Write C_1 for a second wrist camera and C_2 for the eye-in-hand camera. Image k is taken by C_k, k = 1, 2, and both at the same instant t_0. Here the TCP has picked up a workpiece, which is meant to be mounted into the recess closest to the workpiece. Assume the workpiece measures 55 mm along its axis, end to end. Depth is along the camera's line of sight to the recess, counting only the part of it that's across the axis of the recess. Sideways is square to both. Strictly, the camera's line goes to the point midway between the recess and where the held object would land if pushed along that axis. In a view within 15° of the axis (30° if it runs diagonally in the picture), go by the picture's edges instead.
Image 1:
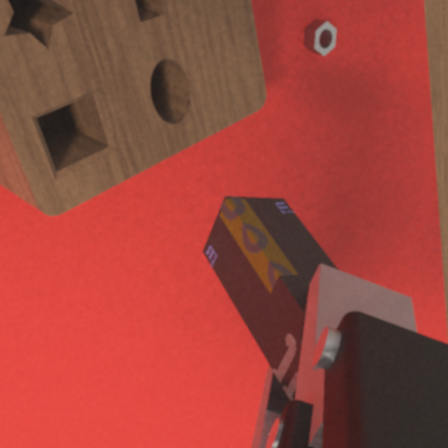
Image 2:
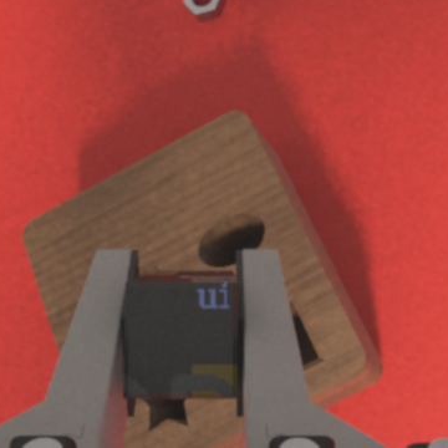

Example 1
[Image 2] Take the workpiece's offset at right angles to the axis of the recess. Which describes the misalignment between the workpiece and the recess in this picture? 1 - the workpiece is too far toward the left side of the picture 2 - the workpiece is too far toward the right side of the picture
2

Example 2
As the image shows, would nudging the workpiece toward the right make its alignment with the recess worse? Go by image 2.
Yes

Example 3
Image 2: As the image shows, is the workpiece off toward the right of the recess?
Yes

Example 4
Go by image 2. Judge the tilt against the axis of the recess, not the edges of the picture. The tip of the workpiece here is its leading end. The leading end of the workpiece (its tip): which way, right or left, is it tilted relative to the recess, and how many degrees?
Left, 17°

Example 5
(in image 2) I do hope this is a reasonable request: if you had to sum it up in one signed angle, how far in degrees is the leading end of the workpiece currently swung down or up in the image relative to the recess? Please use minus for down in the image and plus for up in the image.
+12°

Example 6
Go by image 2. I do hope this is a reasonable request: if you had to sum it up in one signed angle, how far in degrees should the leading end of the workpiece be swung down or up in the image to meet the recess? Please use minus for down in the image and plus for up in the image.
-12°

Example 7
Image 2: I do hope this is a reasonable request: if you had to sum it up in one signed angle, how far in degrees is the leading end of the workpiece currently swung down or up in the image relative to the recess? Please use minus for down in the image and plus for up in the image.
+12°

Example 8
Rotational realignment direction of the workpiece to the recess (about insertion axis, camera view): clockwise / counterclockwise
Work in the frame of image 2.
counterclockwise

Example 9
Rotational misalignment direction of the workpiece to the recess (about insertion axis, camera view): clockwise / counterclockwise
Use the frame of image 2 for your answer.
clockwise

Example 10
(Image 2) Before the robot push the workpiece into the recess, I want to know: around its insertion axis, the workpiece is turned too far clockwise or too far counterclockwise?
Too far clockwise

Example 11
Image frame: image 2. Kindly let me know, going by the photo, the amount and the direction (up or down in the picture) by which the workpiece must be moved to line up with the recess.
Up, 0.8 mm

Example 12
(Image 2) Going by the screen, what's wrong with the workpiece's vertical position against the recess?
It's low
